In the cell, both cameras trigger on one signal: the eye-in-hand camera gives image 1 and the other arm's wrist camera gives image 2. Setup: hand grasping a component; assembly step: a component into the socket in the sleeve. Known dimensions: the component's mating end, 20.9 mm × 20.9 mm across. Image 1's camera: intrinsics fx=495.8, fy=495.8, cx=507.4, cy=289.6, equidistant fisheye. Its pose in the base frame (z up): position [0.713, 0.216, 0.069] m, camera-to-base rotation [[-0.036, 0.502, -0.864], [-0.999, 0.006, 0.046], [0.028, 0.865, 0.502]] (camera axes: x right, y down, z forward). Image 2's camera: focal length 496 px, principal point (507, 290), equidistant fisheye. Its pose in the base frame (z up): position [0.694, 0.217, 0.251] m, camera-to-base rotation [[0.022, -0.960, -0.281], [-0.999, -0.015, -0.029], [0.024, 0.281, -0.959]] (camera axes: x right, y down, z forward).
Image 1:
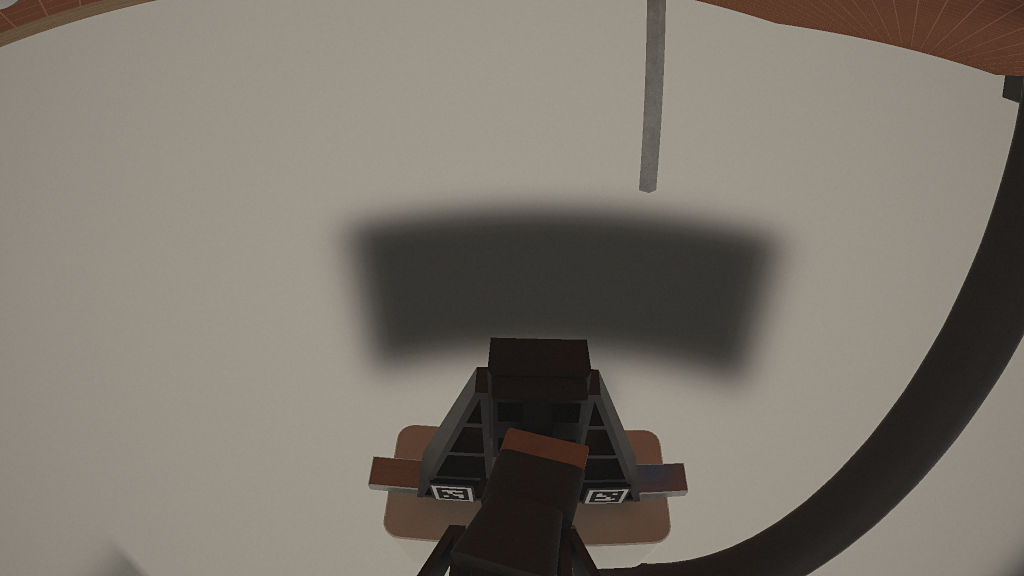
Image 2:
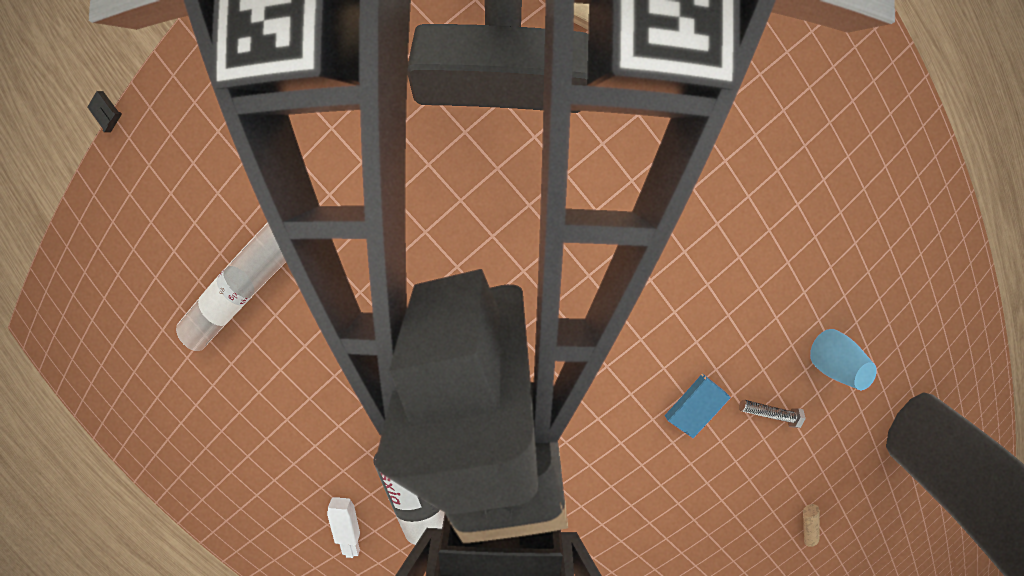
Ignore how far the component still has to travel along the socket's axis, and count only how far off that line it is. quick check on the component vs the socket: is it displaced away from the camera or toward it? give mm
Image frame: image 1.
away from the camera, 2 mm

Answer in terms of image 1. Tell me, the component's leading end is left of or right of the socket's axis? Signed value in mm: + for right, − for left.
2

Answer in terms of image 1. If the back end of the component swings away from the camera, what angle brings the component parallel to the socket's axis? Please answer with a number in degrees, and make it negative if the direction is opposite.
-11.3

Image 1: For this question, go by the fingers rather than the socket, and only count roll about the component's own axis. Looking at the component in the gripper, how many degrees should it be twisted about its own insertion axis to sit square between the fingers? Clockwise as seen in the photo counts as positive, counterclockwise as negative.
1.7°
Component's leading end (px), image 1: (547, 454)
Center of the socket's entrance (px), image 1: (537, 430)
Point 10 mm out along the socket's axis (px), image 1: (538, 459)
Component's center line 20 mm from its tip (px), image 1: (526, 522)
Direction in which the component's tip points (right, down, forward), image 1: [0.30, -0.67, 0.68]
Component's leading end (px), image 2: (514, 496)
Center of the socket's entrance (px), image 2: (501, 512)
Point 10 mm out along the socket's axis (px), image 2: (502, 478)
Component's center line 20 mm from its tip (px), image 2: (488, 434)
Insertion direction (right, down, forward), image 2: [-0.02, 0.95, 0.31]
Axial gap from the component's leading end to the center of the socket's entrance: 7 mm
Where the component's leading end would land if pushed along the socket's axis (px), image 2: (513, 519)
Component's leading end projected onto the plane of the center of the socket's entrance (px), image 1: (547, 435)

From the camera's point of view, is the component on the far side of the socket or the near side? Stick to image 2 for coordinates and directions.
The near side
